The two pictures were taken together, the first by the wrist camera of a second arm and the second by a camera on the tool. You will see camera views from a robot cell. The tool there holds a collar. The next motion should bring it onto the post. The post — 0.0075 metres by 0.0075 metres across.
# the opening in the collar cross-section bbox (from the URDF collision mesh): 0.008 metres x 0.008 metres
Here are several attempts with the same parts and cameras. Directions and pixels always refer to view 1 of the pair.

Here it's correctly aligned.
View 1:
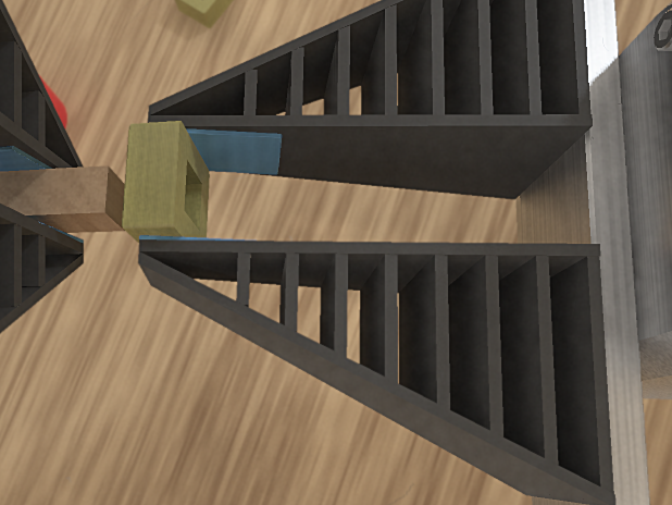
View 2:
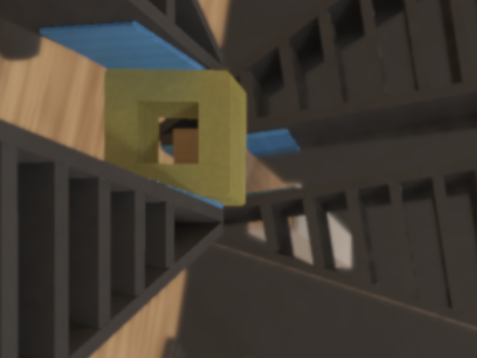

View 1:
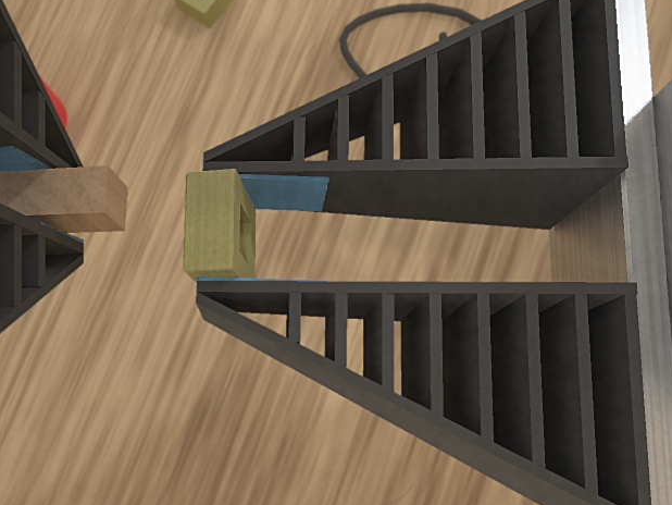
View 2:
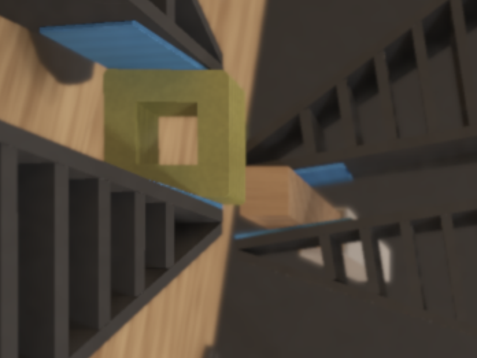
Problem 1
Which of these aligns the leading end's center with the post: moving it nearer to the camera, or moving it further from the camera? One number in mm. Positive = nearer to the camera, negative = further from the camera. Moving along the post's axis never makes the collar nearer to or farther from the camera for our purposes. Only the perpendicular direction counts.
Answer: 5
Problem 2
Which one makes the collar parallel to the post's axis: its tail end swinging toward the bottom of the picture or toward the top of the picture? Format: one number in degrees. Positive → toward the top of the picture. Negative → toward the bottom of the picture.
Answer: -1
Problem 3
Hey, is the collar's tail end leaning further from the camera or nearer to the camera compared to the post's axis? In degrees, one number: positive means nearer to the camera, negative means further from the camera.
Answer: 0
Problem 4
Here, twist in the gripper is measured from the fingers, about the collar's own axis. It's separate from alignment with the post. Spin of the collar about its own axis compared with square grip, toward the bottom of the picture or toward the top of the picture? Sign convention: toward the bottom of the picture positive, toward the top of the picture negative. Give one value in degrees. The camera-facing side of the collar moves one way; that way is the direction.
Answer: 0
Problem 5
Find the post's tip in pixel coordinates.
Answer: [116, 199]
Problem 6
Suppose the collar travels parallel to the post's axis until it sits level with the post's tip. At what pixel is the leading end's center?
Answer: [134, 241]
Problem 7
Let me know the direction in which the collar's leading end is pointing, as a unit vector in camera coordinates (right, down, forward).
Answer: [-0.99, 0.02, 0.16]

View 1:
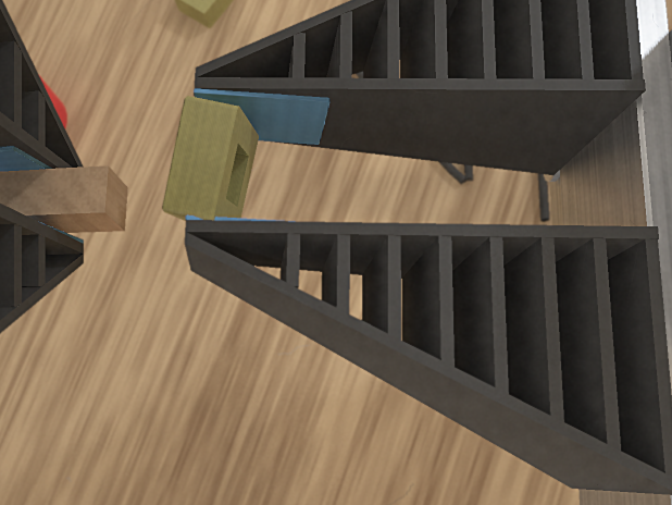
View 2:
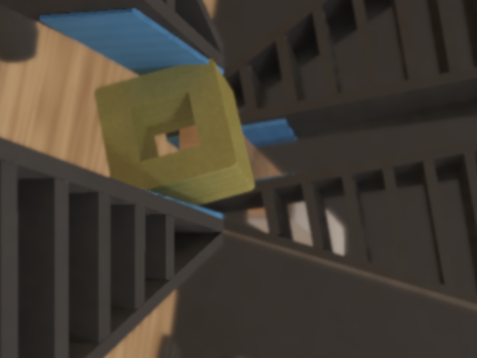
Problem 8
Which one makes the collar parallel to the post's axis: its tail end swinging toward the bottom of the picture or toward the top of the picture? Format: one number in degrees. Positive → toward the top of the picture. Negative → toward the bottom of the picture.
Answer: 14
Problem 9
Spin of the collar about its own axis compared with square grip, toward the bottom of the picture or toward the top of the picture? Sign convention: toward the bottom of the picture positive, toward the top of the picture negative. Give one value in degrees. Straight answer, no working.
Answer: 17
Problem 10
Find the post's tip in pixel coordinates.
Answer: [116, 199]
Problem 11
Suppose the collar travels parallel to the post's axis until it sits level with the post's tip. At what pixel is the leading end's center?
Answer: [115, 169]
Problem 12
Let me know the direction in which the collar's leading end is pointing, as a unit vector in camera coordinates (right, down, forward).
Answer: [-0.96, -0.25, 0.12]

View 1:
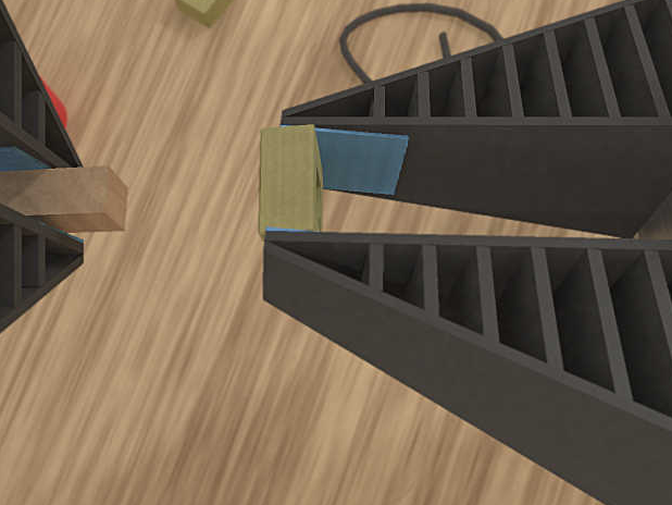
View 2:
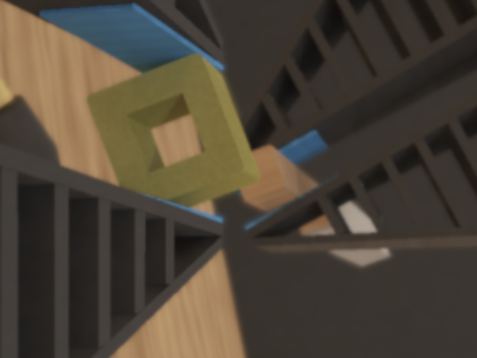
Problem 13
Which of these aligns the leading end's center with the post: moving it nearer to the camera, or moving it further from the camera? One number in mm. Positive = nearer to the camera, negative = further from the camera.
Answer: 3
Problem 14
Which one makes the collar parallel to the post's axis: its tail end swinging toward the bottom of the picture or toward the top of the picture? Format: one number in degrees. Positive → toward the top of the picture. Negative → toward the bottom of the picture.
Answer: 0
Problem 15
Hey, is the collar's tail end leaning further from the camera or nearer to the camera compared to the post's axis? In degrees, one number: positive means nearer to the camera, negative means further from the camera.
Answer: 0
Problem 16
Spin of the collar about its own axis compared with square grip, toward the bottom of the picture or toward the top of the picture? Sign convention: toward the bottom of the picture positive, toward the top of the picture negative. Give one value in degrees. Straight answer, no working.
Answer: 21
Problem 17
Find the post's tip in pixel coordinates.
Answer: [116, 199]
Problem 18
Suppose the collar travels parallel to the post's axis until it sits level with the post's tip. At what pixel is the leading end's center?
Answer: [124, 207]
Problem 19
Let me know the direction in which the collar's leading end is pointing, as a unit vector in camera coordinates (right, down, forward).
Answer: [-0.99, 0.01, 0.16]

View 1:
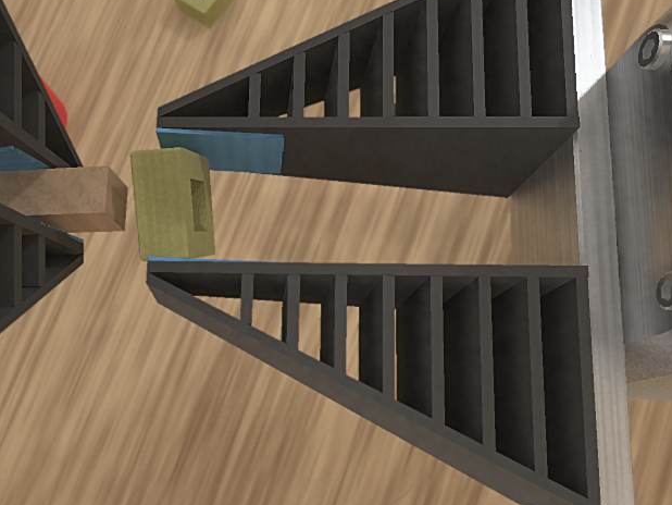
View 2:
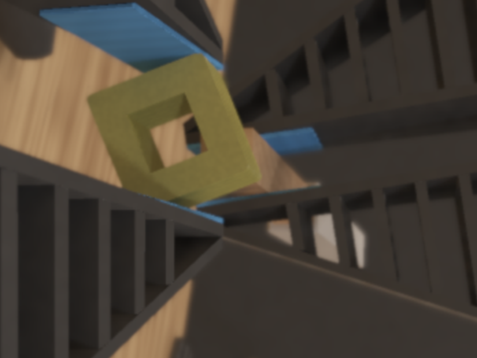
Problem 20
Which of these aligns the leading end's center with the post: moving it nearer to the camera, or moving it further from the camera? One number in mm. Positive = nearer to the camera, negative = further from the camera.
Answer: 4
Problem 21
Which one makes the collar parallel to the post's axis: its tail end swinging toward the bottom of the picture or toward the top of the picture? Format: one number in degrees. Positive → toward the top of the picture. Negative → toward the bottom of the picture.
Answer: -1
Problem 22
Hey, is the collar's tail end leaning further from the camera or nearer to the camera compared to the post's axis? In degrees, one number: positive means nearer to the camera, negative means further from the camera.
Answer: 0
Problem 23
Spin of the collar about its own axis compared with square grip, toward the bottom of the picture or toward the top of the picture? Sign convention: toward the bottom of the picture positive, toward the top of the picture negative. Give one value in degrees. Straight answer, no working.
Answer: 22
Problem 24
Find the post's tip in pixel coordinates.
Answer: [116, 199]
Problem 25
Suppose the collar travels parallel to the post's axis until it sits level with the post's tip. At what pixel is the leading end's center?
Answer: [127, 209]
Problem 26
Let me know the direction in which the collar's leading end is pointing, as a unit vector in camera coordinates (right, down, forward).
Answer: [-0.99, 0.02, 0.15]
